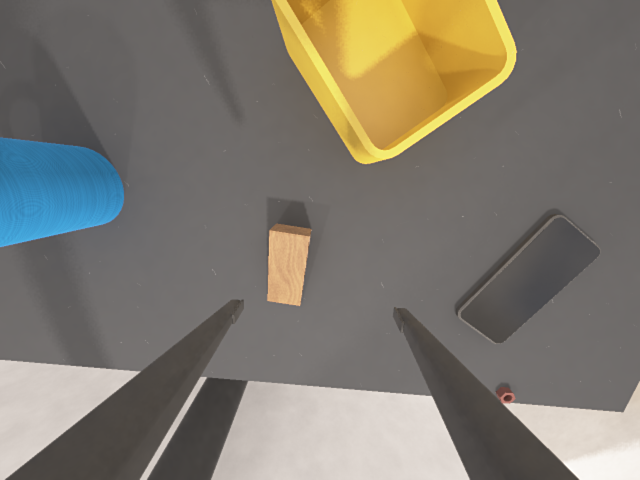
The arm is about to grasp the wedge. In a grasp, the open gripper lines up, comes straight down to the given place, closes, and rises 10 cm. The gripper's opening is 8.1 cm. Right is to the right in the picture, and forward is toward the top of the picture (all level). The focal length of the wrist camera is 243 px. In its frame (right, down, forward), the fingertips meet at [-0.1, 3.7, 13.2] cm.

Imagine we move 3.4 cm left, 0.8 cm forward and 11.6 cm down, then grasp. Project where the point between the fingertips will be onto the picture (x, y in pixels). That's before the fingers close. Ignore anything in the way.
[288, 238]

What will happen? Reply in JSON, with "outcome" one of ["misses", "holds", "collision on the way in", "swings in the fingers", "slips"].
{"outcome": "holds"}

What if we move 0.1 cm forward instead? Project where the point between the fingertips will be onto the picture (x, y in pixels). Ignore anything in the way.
[318, 306]

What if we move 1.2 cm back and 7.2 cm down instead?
[321, 275]
